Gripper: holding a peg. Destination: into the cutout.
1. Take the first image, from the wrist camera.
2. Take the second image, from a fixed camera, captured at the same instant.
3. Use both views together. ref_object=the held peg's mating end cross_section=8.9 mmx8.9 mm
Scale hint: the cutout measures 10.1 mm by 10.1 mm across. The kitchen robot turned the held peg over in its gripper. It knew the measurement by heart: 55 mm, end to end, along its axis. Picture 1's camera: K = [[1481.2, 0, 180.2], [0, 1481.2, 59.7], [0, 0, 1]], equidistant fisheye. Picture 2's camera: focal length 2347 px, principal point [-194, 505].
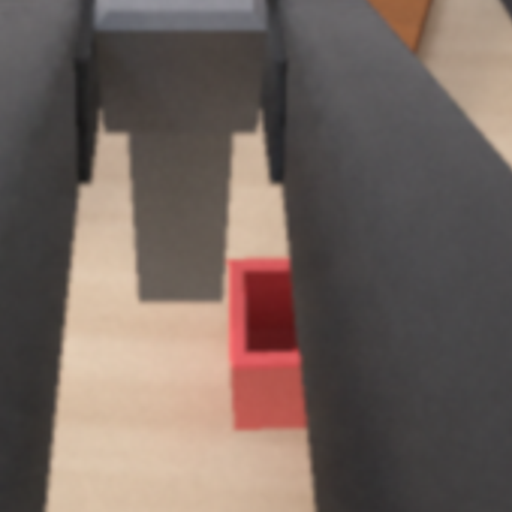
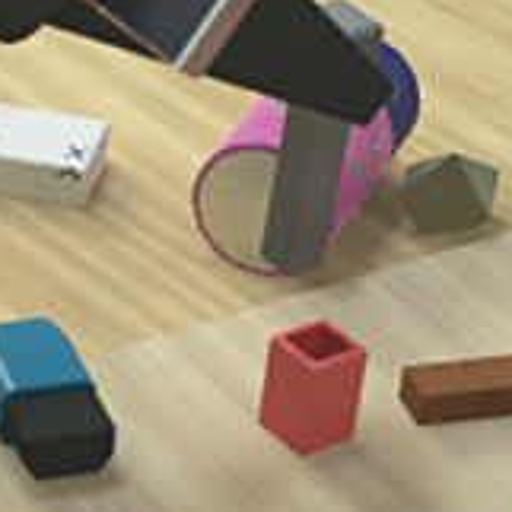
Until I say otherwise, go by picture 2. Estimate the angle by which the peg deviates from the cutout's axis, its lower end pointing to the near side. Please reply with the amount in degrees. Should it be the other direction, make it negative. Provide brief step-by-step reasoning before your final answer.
Lower end at [291, 261]
50 mm back along its center line: [333, 41]
If it were straight, that would be at [325, 34]
The difference has a component of 5.6 px to the near side
At about 2.47 px/mm, that's 5.6 / 2.47 = 2.3 mm
Its rear end leans asin(2.3 / 50) = 3° that way, so its lower end points to the far side
So: -3

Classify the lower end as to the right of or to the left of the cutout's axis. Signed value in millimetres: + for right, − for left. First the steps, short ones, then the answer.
Lower end at [291, 261], cutout at [319, 342]
Gap along the axis ≈ 12.6 mm
Pushed straight in, it lands at [283, 313]
Its miss has a component of 40.5 px left
Scale that way ≈ 5.06 px/mm
Offset = 40.5 / 5.06 = 8.0 mm
So: -8.0

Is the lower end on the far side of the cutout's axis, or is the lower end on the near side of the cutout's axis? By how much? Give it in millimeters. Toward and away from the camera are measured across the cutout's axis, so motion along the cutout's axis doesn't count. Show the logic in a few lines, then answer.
Picture 2: lower end at [291, 261], cutout at [319, 342]
Picture 1: lower end at [180, 264], cutout at [289, 310]
Let g be the gap along the axis, d the offset away from picture 2's camera, and s the offset to the right in picture 2
s ≈ -8.0 mm
In picture 2 it looks 15.2 mm out along the axis: 0.83 g + 0.55 d + 0.01 s = 15.2
In picture 1 it looks -11.7 mm across the axis (right is positive): -0.76 d + 0.65 s = -11.7
Solving: g = 12.7 mm, d = 8.6 mm
So: 8.6 mm to the far side

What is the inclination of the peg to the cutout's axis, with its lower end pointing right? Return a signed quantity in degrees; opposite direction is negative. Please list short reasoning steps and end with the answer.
Lower end at [291, 261]
50 mm back along its center line: [333, 41]
If it were straight, that would be at [325, 34]
The difference has a component of 8.8 px right
At about 5.47 px/mm, that's 8.8 / 5.47 = 1.6 mm
Its rear end leans asin(1.6 / 50) = 2° that way, so its lower end points left
So: -2
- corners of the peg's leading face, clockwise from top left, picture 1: [139, 226], [222, 226], [223, 302], [138, 302]
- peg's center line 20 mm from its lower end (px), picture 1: [180, 175]
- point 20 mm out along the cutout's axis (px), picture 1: [291, 232]
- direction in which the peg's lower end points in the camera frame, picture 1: [0.00, 0.54, 0.84]
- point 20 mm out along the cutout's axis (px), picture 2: [333, 257]
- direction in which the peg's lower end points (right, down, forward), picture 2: [-0.02, 0.75, 0.66]
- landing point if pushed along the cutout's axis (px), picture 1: [186, 311]

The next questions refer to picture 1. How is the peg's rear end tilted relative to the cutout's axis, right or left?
right
